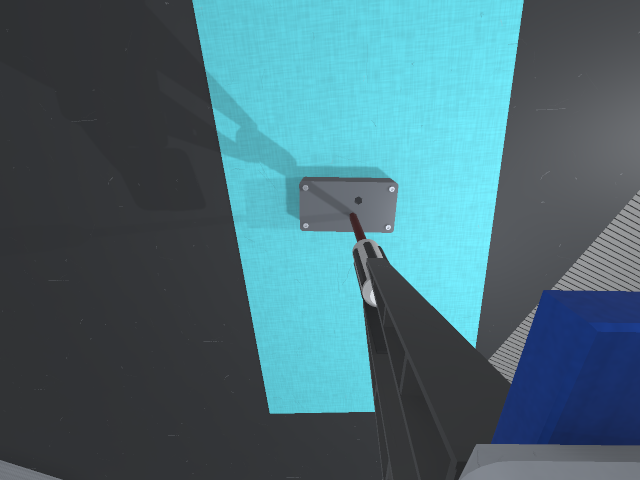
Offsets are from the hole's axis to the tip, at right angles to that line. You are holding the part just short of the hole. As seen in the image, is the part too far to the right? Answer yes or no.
No
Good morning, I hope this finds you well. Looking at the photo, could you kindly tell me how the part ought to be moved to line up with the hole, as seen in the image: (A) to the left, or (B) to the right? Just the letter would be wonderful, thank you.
B
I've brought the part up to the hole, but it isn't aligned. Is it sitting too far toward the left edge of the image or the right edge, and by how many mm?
The left edge, 4.6 mm
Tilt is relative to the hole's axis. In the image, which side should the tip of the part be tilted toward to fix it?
Right
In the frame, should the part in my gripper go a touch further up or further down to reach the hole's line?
up
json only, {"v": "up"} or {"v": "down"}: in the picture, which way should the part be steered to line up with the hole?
{"v": "up"}
